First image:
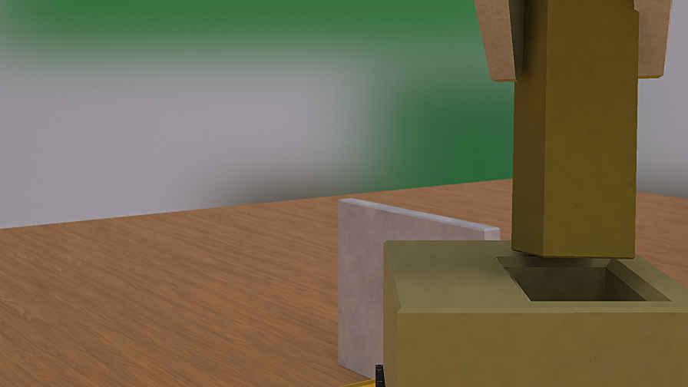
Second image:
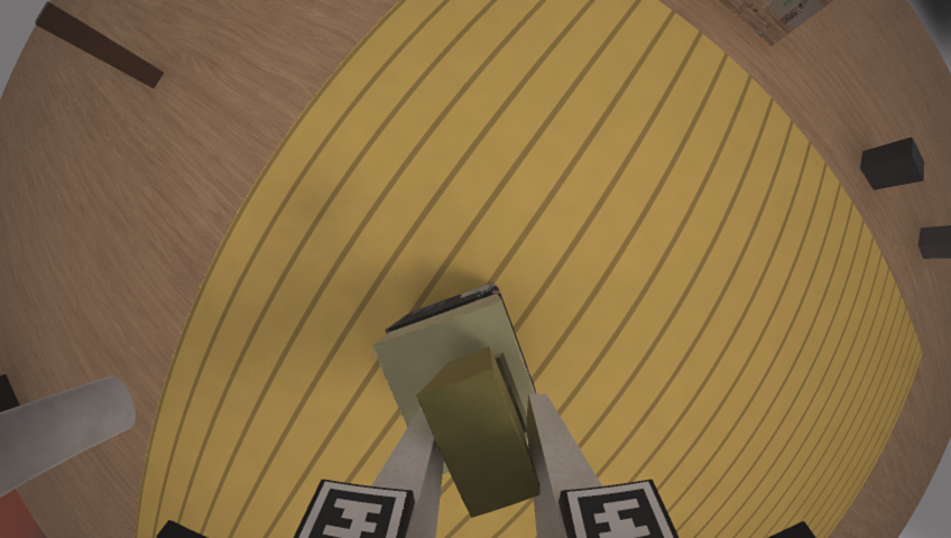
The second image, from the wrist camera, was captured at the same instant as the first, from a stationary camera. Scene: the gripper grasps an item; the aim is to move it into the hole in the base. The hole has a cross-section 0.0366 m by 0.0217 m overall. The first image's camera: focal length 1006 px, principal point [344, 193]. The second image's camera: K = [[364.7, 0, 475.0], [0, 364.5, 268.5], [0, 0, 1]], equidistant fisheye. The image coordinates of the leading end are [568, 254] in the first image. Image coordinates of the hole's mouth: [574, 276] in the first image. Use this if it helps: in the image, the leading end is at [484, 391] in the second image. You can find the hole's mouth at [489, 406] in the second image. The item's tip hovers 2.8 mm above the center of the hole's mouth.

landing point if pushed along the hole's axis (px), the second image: [484, 388]
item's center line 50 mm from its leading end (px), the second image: [482, 425]
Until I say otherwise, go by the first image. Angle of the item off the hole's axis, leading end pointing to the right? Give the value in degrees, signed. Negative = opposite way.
1
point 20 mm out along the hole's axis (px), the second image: [491, 426]
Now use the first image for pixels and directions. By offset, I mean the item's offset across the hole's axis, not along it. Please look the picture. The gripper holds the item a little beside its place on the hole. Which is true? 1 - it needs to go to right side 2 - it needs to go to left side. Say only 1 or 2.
1
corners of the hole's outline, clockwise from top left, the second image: [449, 375], [499, 357], [528, 433], [480, 449]
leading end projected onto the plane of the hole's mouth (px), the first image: [567, 267]
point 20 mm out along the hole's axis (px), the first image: [577, 176]
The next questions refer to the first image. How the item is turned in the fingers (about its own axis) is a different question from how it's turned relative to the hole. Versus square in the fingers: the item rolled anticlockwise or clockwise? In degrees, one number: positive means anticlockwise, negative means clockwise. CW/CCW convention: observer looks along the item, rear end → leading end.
21
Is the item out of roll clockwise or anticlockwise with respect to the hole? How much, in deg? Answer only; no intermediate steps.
anticlockwise, 1°
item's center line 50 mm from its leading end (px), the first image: [572, 13]
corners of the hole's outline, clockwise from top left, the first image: [505, 258], [606, 258], [657, 298], [537, 298]
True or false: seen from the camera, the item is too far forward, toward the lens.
False
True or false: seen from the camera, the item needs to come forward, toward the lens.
True
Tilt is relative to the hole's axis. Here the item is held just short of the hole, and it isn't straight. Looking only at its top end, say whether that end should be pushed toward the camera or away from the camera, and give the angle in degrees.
Toward the camera, 9°
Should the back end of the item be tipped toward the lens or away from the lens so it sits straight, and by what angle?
Toward the lens, 9°
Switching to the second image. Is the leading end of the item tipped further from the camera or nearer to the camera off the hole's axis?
further
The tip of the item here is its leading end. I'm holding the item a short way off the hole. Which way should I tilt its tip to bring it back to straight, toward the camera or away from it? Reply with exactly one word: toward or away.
toward
